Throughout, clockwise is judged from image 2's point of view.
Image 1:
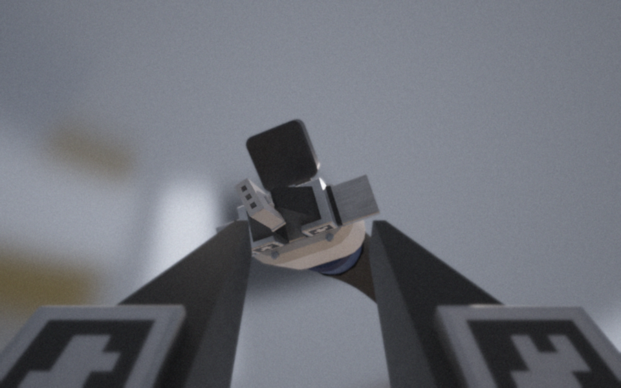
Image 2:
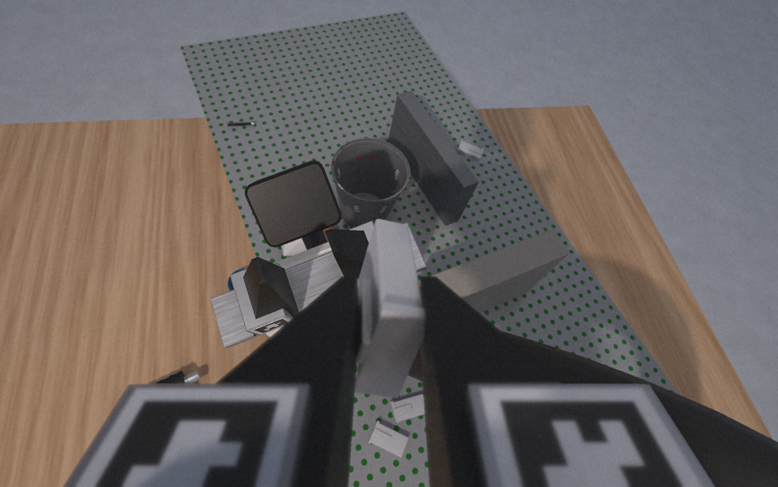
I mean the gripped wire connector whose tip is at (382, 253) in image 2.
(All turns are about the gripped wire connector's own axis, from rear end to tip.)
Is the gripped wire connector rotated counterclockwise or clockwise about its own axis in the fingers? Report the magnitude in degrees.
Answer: Clockwise, 15°
